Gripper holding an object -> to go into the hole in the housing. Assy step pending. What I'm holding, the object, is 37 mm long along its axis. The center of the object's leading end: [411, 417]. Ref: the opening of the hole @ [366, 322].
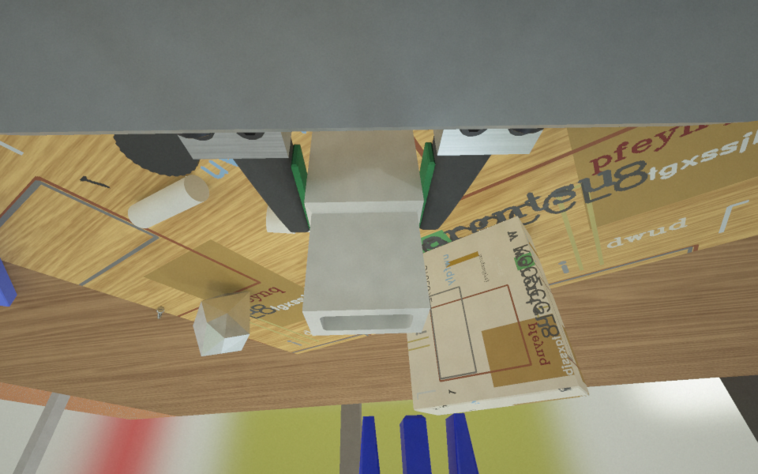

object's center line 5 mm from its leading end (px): [414, 455]
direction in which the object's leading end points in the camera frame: [-0.03, -0.82, 0.57]
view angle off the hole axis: 69°
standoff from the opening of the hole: 17.0 mm
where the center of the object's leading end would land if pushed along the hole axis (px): [402, 315]
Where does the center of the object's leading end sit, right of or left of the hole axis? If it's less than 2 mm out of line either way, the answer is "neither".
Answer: right
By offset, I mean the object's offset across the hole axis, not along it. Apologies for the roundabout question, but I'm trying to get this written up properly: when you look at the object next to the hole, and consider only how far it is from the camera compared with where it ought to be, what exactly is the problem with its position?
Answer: It's too close to the camera
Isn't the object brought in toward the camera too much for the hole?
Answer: Yes
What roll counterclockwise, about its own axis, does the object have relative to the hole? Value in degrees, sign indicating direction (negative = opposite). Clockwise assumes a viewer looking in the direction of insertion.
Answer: 0
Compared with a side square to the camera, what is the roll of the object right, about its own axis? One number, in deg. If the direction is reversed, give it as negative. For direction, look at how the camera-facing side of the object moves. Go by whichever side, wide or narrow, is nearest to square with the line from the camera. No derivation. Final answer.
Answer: +6
